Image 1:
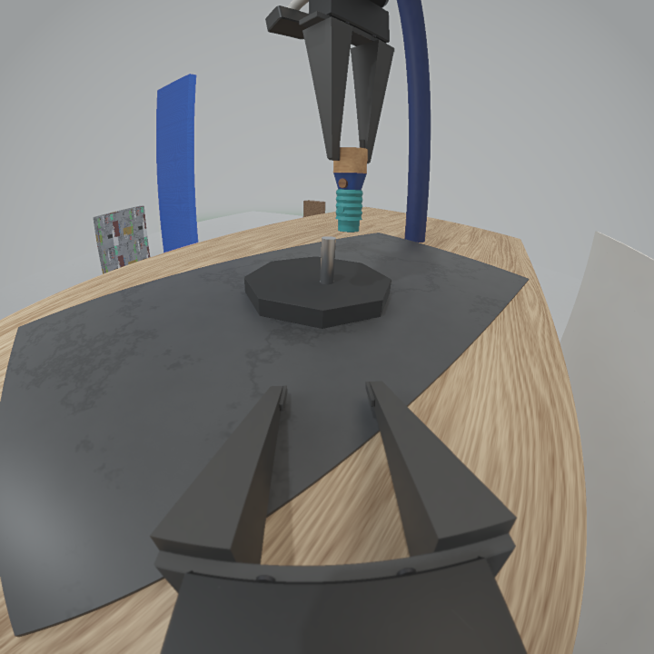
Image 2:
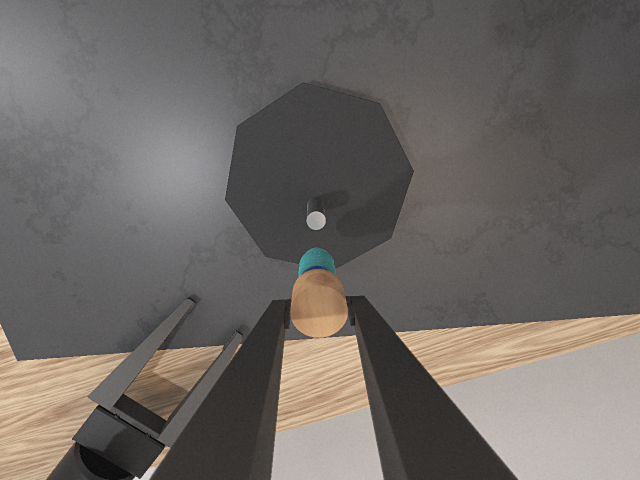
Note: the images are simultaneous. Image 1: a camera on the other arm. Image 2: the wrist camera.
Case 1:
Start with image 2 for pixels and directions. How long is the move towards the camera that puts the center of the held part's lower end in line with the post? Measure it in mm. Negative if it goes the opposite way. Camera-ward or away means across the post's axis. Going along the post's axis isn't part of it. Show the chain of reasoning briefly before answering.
Image 2: leading end at (316,260), post at (316,220)
Image 1: leading end at (348,230), post at (328,237)
Let g be the gap along the axis, d the offset away from image 2's camera, and s the offset to the right in image 2
s ≈ -0.8 mm
In image 2 it looks 27.6 mm out along the axis: 0.29 g + 0.96 d + 0.01 s = 27.6
In image 1 it looks 7.3 mm out along the axis: 0.98 g - 0.16 d + 0.15 s = 7.3
Solving: g = 11.7 mm, d = 25.2 mm
Final answer: 25.2

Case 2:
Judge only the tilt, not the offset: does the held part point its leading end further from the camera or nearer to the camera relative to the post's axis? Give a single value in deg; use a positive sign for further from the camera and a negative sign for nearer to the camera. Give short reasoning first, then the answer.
If it were straight, the held part would be seen about 24° from end-on
It's seen about 21° from end-on
Its rear end leans 24 - 21 = 3° nearer to the camera, so its leading end points further from the camera
Final answer: 3
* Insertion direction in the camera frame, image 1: [-0.05, 0.87, 0.49]
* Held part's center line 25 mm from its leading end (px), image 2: (317,274)
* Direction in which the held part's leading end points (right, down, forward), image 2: [-0.02, -0.28, 0.96]
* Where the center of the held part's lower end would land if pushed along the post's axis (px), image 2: (316,253)
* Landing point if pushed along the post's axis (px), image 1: (347,243)

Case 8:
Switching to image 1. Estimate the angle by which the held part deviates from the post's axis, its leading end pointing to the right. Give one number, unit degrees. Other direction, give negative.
2

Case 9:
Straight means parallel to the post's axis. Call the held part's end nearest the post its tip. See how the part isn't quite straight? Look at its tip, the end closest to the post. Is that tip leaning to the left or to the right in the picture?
Right
